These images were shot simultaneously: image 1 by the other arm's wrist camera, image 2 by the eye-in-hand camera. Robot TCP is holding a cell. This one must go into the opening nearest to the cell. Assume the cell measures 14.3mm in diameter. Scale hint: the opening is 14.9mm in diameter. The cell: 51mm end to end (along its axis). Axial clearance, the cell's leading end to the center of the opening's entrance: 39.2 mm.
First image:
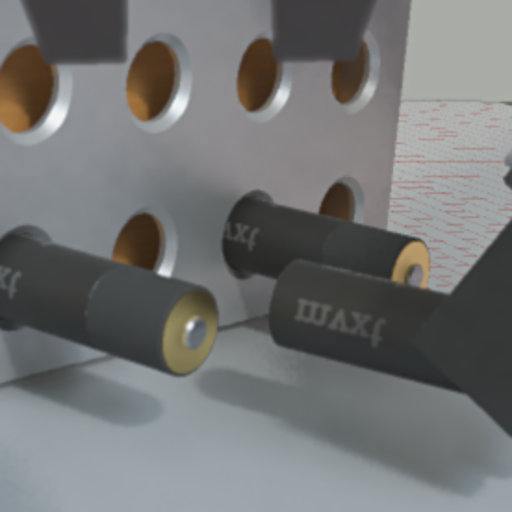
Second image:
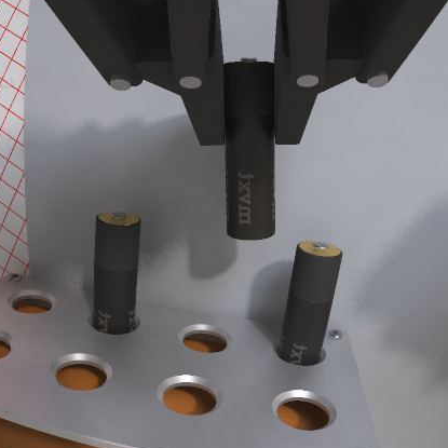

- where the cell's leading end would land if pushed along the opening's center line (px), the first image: (108, 251)
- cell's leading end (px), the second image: (251, 233)
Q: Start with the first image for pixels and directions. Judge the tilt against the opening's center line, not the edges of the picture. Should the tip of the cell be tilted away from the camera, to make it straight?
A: Yes
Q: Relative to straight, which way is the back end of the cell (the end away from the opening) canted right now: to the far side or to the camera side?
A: Far side
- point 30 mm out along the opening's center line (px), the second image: (215, 255)
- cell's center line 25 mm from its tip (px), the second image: (249, 150)
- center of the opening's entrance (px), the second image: (205, 337)
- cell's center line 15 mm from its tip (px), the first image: (373, 323)
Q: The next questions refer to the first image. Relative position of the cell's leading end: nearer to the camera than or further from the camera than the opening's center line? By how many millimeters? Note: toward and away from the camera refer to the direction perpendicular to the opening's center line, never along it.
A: 10.1 mm nearer
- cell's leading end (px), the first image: (288, 302)
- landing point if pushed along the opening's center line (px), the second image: (234, 345)
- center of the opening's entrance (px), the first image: (144, 254)
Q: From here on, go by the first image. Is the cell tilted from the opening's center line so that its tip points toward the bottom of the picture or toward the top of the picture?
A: down
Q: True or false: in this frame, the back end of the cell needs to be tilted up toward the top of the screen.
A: False
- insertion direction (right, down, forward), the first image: [-0.78, -0.16, 0.61]
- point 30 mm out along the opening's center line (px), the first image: (277, 292)
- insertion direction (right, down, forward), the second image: [-0.14, 0.98, 0.16]
